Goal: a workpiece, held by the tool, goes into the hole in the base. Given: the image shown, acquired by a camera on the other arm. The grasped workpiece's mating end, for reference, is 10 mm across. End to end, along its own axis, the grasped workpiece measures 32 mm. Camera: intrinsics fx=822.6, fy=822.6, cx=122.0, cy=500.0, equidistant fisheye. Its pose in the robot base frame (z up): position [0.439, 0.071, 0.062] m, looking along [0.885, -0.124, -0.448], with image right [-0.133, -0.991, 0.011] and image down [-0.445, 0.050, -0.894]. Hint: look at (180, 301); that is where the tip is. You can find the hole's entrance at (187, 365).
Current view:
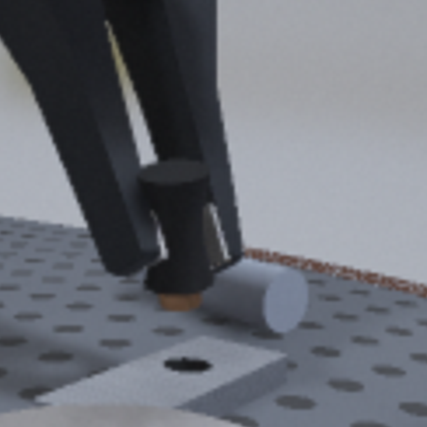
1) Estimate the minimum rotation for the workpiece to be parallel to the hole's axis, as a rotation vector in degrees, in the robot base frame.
[7, 14, 0]
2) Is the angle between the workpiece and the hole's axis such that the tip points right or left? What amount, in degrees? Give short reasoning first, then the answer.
Tip at (180, 301)
30 mm back along its center line: (173, 179)
If it were straight, that would be at (184, 172)
The difference has a component of 10.2 px left
At about 4.62 px/mm, that's 10.2 / 4.62 = 2.2 mm
Its tail end leans asin(2.2 / 30) = 4° that way, so its tip points right
So: Right, 4°
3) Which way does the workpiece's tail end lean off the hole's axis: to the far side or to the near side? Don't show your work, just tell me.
Near side
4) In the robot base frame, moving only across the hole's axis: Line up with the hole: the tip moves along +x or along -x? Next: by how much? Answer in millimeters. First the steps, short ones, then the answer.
Move right ≈ 2.1 mm, along [-0.21, -0.98, 0.00]
Move to the far side ≈ -8.1 mm, along [0.98, -0.21, 0.00]
x: 2.1 × -0.21 + -8.1 × 0.98 = -8.4 mm
So: -x, 8.4 mm
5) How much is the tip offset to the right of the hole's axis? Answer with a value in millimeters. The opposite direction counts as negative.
-2.1
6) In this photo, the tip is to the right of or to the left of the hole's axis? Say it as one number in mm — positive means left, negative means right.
2.1
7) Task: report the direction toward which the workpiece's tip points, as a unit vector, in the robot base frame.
[0.24, -0.13, -0.96]
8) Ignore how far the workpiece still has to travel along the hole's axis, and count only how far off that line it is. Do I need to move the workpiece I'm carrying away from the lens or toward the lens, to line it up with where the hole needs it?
I need to move it toward the lens.
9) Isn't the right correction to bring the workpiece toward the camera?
Yes
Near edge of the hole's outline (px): (187, 372)
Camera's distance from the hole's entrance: 18.6 cm
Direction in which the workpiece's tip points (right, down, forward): [0.08, 0.75, 0.66]
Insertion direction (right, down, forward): [-0.01, 0.89, 0.45]
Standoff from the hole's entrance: 12.7 mm
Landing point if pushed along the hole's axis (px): (178, 354)
